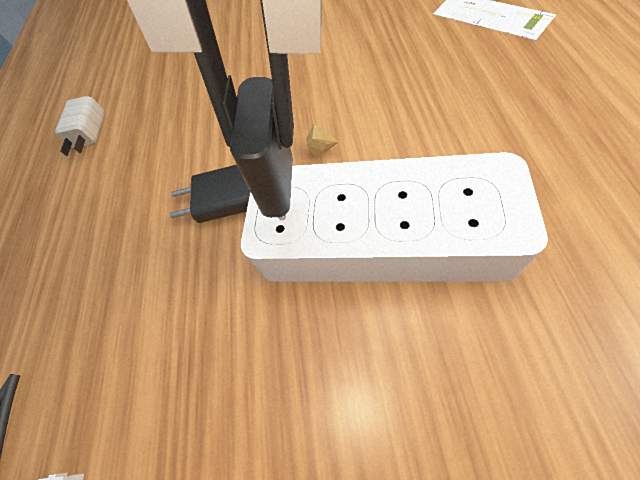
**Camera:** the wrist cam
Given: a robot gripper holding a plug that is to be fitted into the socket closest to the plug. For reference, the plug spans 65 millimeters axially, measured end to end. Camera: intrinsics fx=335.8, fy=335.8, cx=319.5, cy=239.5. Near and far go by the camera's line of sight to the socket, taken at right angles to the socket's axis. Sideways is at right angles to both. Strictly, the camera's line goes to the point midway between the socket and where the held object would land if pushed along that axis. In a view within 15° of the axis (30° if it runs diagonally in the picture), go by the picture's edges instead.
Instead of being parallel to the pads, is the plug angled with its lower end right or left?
right
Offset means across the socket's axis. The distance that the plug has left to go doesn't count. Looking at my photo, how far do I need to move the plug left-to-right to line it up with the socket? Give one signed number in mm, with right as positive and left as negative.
-3.7 mm
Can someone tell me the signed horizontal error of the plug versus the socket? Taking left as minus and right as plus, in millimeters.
+3.7 mm
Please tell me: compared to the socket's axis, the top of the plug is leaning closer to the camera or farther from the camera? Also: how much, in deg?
closer, 6.8°
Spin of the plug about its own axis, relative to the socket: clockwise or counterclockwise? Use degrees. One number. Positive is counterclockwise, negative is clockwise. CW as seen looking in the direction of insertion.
2.2
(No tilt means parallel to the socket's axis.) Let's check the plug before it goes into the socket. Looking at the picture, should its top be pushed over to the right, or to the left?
Left
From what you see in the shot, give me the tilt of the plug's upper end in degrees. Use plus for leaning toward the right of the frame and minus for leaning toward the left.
2.9°
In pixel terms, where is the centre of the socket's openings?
(282, 214)
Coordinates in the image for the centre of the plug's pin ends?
(283, 201)
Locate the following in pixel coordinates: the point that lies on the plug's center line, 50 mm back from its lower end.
(262, 140)
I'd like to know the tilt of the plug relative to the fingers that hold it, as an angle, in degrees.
5.3°
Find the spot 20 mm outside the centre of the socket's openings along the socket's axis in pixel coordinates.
(271, 193)
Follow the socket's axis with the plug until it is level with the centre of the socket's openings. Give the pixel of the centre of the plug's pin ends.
(288, 211)
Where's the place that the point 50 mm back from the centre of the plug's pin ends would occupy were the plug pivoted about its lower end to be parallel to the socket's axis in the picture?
(251, 132)
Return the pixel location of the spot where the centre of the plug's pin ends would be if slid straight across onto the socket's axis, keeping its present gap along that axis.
(277, 204)
